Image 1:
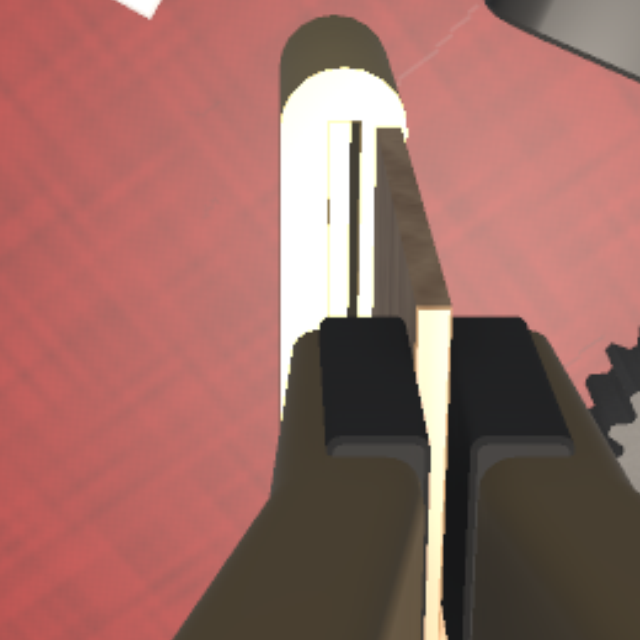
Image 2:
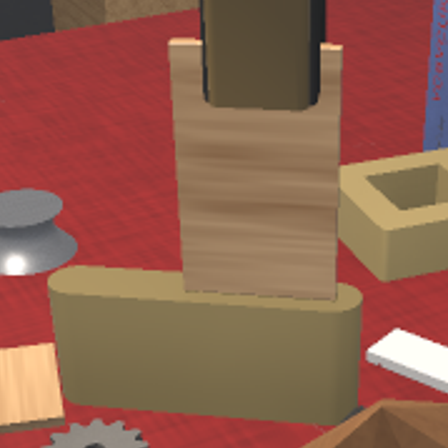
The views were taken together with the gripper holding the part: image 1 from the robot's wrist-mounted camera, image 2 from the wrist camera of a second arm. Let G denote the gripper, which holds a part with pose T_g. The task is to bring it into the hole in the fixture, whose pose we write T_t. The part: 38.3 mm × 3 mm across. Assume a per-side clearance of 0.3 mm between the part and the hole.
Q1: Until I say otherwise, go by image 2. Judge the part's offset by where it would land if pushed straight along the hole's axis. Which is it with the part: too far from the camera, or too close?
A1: Too close to the camera, 5.0 mm.

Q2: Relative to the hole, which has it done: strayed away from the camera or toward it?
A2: toward
